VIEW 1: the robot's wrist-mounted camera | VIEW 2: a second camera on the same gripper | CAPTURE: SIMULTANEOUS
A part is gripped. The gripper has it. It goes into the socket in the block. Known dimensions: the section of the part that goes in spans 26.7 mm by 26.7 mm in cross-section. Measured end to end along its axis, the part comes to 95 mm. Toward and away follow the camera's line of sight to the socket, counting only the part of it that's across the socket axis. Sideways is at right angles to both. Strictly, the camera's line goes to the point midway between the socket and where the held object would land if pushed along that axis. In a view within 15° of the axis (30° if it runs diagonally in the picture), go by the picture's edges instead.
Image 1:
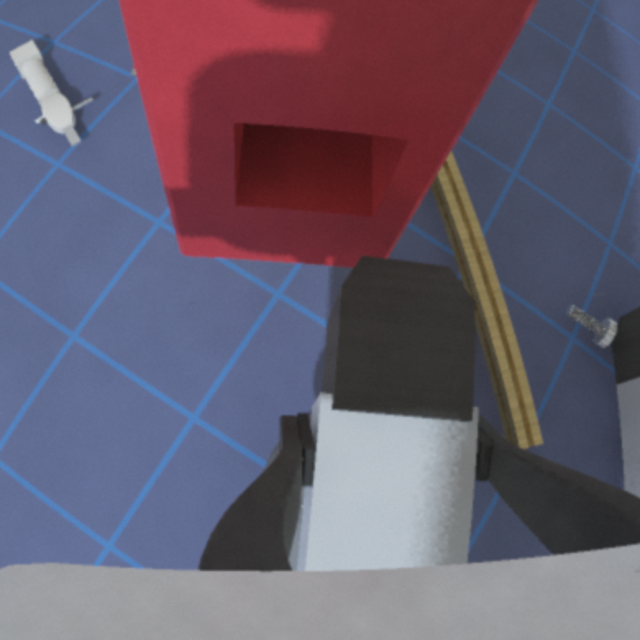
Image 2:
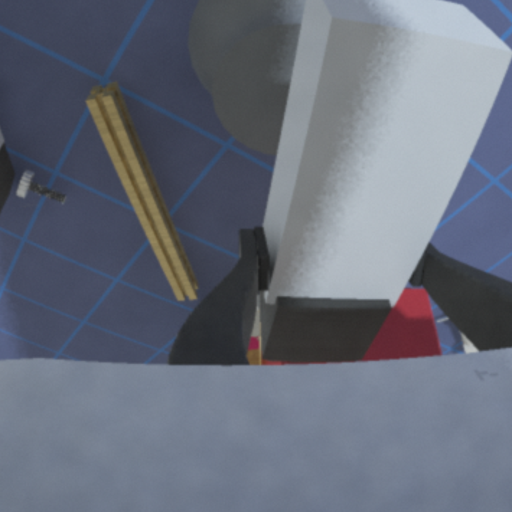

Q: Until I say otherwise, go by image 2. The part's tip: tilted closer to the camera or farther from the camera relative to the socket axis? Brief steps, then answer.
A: If it were straight, the part would be seen about 33° from end-on
It's seen about 35° from end-on
Its rear end leans 35 - 33 = 2° farther from the camera, so its tip points closer to the camera
Final answer: closer
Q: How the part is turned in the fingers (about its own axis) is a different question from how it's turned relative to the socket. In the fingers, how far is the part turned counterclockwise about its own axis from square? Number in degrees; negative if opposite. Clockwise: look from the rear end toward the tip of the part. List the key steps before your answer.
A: Across its tip, its midline runs from (270, 333) to (332, 335)
Square in the fingers, that would run from (270, 333) to (332, 335)
So it's rolled about 0°
Final answer: 0
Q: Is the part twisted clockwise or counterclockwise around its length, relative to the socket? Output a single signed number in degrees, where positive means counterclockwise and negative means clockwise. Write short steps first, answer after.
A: Across its tip, its midline runs from (270, 333) to (332, 335)
Matched to the socket, that would run from (269, 332) to (332, 336)
So it's rolled about 2° counterclockwise
Final answer: 2
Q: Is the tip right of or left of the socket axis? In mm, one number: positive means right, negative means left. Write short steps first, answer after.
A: Tip at (301, 334), socket at (364, 406)
Gap along the axis ≈ 13.0 mm
Pushed straight in, it lands at (293, 356)
Its miss has a component of 85.6 px left
Scale that way ≈ 3.26 px/mm
Offset = 85.6 / 3.26 = 26.3 mm
Final answer: -26.3
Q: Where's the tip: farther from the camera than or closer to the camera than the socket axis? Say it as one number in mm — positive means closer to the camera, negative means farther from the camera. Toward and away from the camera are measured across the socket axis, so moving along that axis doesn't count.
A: -4.8
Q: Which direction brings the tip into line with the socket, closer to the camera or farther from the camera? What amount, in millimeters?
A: closer, 4.8 mm
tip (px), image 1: (396, 275)
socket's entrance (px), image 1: (313, 174)
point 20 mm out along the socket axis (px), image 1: (309, 267)
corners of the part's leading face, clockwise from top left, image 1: (361, 255), (449, 266), (425, 293), (349, 284)
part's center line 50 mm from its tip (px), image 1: (382, 510)
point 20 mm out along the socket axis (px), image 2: (385, 376)
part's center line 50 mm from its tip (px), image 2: (348, 206)
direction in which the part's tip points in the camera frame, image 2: [-0.09, 0.74, 0.67]
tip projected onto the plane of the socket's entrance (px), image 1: (395, 223)
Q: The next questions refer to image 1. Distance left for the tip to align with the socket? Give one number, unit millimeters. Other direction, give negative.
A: 17.2
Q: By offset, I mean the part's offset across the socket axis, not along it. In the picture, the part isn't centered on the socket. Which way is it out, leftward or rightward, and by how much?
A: Rightward, 17.2 mm
